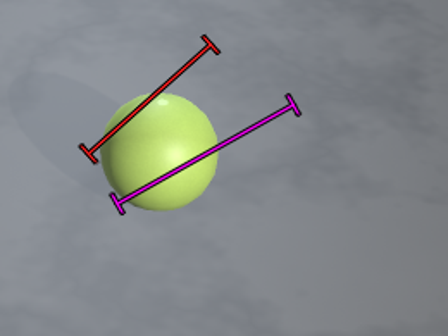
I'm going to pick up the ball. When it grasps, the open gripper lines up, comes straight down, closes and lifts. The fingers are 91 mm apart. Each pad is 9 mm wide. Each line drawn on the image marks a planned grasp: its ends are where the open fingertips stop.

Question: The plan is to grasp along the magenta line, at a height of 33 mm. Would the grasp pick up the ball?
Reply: No.
